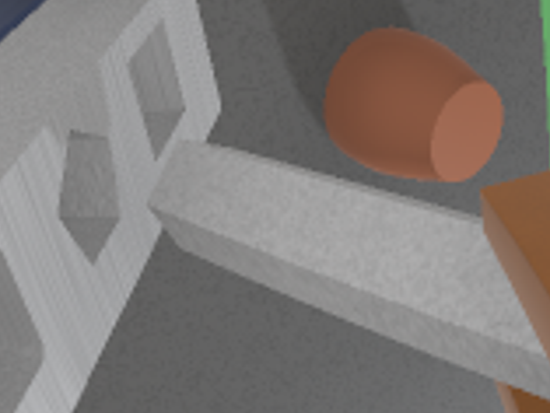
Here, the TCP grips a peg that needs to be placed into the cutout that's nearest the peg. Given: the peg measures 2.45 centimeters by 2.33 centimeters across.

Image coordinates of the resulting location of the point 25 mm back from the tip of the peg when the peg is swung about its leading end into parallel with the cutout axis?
[305, 184]
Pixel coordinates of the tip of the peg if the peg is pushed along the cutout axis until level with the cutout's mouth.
[120, 192]
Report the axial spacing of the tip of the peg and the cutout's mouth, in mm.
16 mm
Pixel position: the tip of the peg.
[190, 189]
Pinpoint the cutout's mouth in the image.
[91, 193]
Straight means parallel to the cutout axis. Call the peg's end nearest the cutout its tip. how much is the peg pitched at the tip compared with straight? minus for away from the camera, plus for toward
-29.1°
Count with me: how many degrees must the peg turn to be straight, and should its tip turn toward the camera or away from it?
29.1 degrees, toward the camera.
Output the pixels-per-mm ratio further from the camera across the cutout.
2.2
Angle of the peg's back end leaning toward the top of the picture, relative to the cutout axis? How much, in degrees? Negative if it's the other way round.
-14.8
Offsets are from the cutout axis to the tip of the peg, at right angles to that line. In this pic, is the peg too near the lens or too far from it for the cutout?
Too far
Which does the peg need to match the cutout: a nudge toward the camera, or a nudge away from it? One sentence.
It needs a nudge toward the camera.
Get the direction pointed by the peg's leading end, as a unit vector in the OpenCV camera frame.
[-0.65, -0.14, 0.74]
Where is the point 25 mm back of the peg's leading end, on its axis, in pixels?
[274, 219]
